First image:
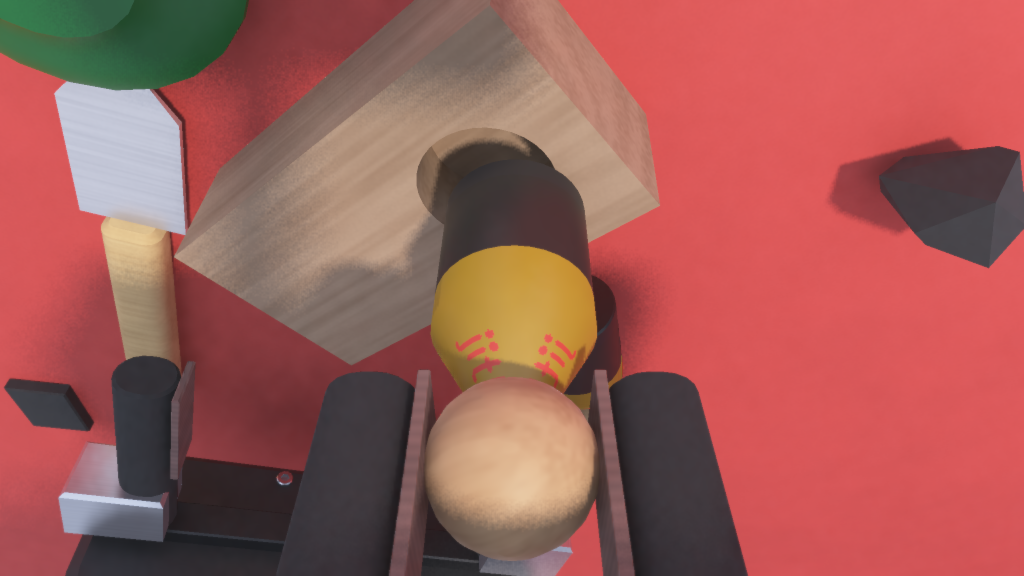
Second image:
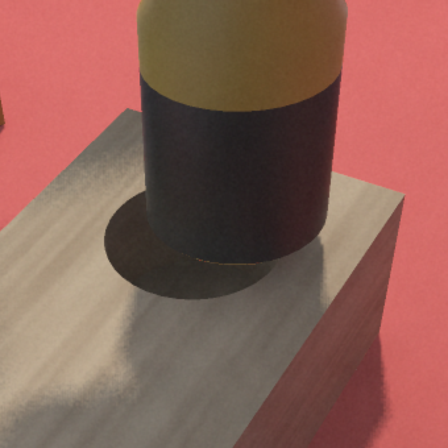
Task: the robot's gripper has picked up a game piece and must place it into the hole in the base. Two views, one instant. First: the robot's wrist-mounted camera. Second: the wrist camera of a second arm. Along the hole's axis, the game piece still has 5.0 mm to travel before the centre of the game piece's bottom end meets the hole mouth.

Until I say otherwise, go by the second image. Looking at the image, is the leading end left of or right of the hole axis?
right
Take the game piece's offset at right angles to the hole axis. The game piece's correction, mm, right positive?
-6.2 mm
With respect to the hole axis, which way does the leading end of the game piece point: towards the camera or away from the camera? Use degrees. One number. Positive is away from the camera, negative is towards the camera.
-4
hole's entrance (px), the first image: (487, 187)
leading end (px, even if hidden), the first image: (515, 216)
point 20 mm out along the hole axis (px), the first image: (479, 262)
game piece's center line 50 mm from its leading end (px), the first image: (512, 443)
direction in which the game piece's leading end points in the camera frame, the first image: [0.01, -0.70, 0.71]
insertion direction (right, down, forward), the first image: [0.04, -0.75, 0.66]
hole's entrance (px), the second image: (194, 236)
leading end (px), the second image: (236, 211)
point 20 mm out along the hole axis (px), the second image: (192, 123)
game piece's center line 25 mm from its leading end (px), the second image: (240, 49)
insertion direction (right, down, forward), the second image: [0.06, 0.64, 0.76]
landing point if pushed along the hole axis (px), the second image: (235, 237)
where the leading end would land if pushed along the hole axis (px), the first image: (516, 198)
